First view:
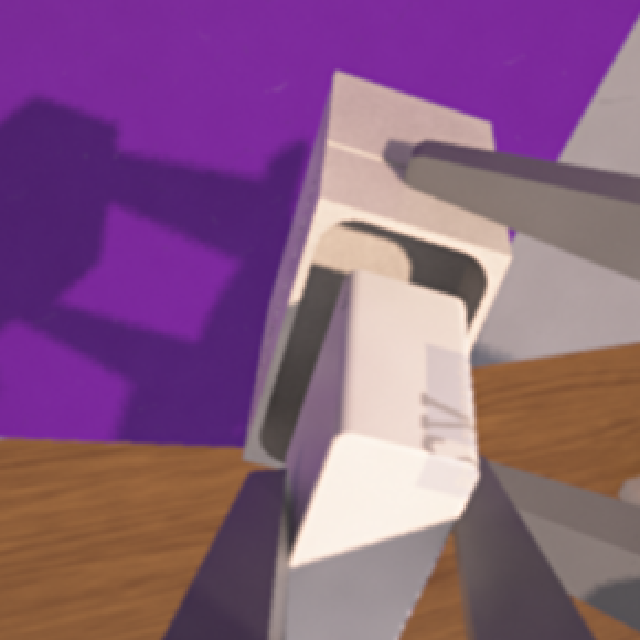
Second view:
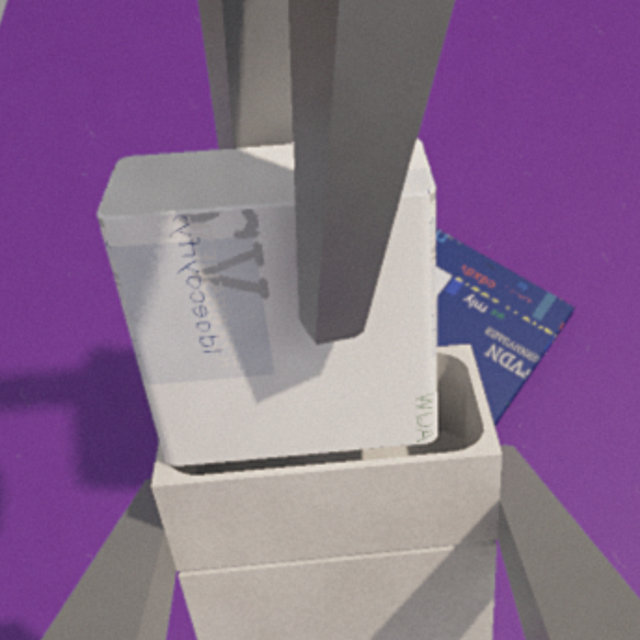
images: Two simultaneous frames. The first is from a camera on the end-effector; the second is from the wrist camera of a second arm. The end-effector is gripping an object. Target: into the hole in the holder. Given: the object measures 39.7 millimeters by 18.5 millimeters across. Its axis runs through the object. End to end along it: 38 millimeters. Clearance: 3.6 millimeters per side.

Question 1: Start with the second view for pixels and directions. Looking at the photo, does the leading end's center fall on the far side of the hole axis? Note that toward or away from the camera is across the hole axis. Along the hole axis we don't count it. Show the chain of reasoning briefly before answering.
The second view: leading end at (301, 417), hole at (324, 409)
The first view: leading end at (370, 386), hole at (367, 366)
Let g be the gap along the axis, d the offset away from the second view's camera, and s the offset to the right in the second view
s ≈ -3.7 mm
In the second view it looks -0.8 mm out along the axis: 0.8 g + 0.6 d + 0.01 s = -0.8
In the first view it looks 0.7 mm across the axis (right is positive): -0.98 d + 0.21 s = 0.7
Solving: g = 0.2 mm, d = -1.5 mm
Answer: no
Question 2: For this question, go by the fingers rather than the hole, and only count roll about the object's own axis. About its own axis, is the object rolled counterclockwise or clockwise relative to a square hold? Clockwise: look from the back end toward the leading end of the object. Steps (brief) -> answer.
Across its leading end, its midline runs from (170, 428) to (431, 405)
Square in the fingers, that would run from (174, 458) to (417, 379)
So it's rolled about 21° clockwise
Answer: clockwise
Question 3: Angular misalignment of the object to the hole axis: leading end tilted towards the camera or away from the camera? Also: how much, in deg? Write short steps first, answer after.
If it were straight, the object would be seen about 53° from end-on
It's seen about 53° from end-on
Its back end leans 53 - 53 = 0°
Answer: 0°
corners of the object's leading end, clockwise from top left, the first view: (349, 264), (468, 300), (388, 488), (283, 463)
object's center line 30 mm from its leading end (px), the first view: (365, 518)
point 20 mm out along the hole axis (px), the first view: (363, 448)
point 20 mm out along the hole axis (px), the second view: (311, 294)
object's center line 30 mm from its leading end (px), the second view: (276, 234)
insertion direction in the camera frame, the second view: [0.04, 0.75, 0.66]
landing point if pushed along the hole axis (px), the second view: (301, 417)
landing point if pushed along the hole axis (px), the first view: (370, 386)
